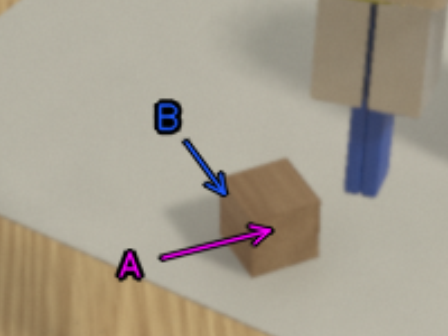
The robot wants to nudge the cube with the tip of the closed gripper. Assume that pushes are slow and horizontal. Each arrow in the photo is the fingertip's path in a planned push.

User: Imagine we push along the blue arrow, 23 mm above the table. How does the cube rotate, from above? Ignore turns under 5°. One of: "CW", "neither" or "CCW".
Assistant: CCW
